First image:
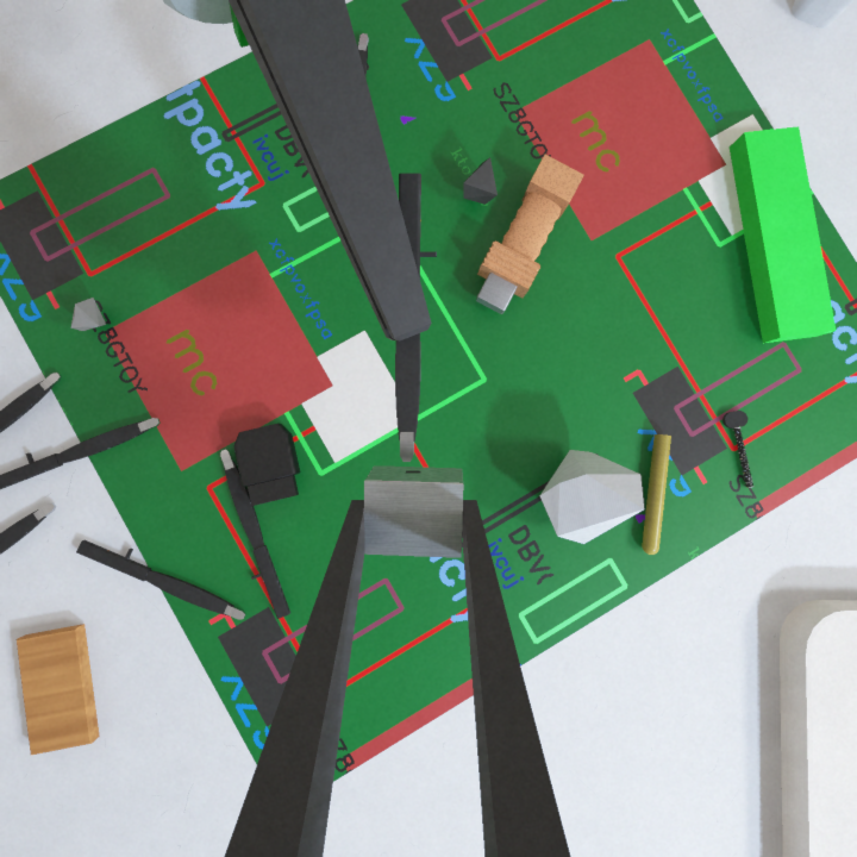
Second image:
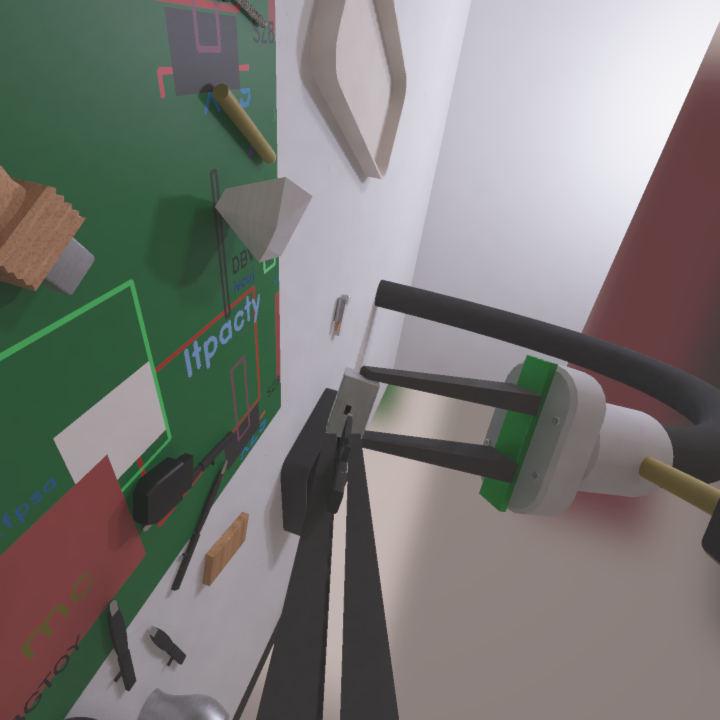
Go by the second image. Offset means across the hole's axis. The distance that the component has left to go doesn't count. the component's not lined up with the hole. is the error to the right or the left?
to the right
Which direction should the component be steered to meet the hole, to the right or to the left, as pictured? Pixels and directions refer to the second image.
It should be steered to the left.
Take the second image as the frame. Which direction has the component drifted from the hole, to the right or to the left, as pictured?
It has drifted to the right.
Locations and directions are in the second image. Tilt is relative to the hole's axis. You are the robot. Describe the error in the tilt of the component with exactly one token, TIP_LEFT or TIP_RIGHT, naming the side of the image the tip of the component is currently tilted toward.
TIP_RIGHT
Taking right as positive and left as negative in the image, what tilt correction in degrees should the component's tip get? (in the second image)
-1.5°
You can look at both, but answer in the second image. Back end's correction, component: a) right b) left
a
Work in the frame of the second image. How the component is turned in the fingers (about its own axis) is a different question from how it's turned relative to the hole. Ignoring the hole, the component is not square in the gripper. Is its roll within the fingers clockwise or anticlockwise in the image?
Clockwise
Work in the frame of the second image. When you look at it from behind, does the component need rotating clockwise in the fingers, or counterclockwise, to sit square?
counterclockwise
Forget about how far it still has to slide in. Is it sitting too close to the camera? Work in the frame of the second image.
No
